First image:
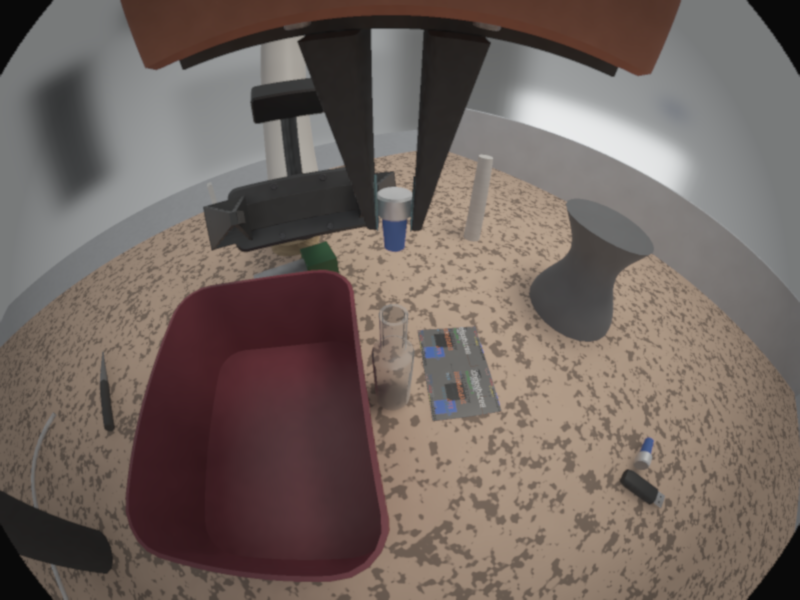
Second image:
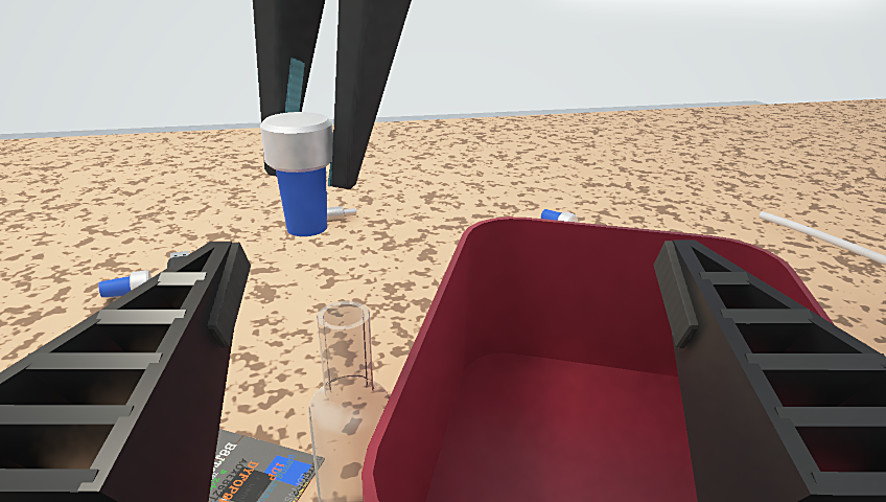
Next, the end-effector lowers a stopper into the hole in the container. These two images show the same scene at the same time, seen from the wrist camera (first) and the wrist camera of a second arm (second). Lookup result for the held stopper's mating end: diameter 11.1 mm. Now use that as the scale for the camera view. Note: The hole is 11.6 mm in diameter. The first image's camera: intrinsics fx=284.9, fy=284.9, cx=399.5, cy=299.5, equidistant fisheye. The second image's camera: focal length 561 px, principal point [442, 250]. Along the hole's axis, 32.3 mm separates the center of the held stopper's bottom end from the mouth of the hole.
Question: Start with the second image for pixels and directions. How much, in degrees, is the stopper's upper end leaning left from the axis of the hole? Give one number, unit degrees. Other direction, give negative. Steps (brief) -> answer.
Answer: Lower end at [307, 228]
20 mm back along its center line: [299, 147]
If it were straight, that would be at [299, 147]
The difference has a component of 0.2 px left
At about 4.55 px/mm, that's 0.2 / 4.55 = 0.0 mm
Its upper end leans asin(0.0 / 20) = 0° that way
So: 0

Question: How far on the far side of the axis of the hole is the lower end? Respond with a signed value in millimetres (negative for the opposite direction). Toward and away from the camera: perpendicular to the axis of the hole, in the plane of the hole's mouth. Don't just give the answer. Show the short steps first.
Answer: The second image: lower end at [307, 228], hole at [343, 314]
The first image: lower end at [394, 246], hole at [393, 314]
Let g be the gap along the axis, d the offset away from the second image's camera, and s the offset to the right in the second image
s ≈ -7.4 mm
In the second image it looks 21.5 mm out along the axis: 0.84 g + 0.54 d + 0.01 s = 21.5
In the first image it looks 31.2 mm out along the axis: 0.68 g - 0.6 d - 0.43 s = 31.2
Solving: g = 32.2 mm, d = -10.2 mm
So: -10.2

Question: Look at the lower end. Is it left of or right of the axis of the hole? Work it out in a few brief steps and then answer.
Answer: Lower end at [307, 228], hole at [343, 314]
Gap along the axis ≈ 32.3 mm
Pushed straight in, it lands at [318, 338]
Its miss has a component of 27.3 px left
Scale that way ≈ 3.69 px/mm
Offset = 27.3 / 3.69 = 7.4 mm
So: Left
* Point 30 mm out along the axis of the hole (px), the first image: [394, 267]
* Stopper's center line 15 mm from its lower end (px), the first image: [394, 217]
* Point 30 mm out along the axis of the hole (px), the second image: [336, 218]
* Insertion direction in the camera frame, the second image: [-0.02, 0.90, 0.44]
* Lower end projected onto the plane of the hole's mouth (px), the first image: [393, 296]

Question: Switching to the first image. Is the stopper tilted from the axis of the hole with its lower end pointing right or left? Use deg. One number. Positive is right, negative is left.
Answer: 0

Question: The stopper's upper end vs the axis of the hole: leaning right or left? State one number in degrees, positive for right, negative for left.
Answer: 0

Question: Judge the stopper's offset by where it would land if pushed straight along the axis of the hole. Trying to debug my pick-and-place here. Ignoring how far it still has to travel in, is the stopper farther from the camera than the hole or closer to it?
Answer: Farther

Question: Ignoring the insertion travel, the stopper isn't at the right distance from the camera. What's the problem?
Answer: It's too far from the camera.
